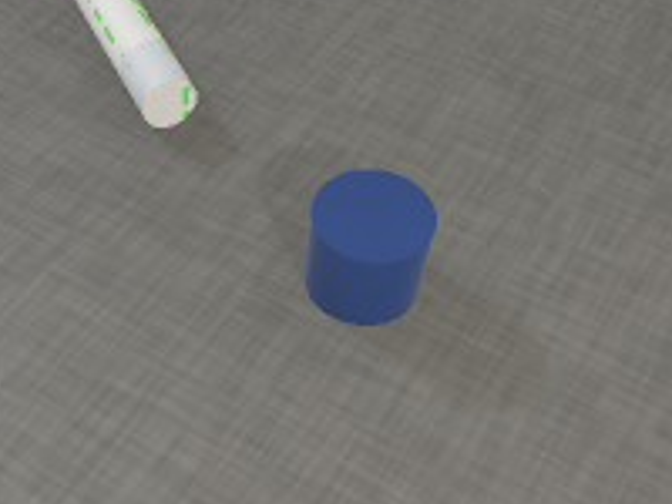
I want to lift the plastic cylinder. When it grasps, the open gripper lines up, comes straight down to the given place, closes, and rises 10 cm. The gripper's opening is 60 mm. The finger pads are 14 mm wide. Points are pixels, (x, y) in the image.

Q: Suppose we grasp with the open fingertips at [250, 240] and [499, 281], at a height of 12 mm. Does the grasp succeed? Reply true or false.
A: true
